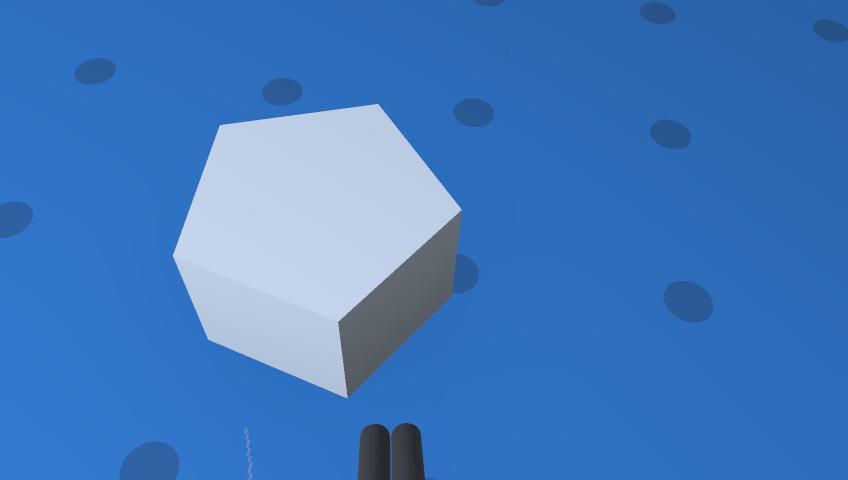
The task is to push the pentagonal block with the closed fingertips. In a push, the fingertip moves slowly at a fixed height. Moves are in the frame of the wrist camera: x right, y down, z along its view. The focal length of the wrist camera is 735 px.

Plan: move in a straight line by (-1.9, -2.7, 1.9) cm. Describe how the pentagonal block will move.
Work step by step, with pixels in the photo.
The push goes from (391, 469) to (312, 321).
In the photo, it goes mostly up.
The center of mass is at (321, 244). Projected to the push's height, it's at (324, 260).
The push's line passes left of the center of mass.
Pushing up, left of the center of mass, turns it clockwise.
Answer: It slides, and turns clockwise by about 15° (seen from above).

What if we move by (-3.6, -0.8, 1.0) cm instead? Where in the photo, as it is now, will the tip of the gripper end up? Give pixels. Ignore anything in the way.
(223, 415)
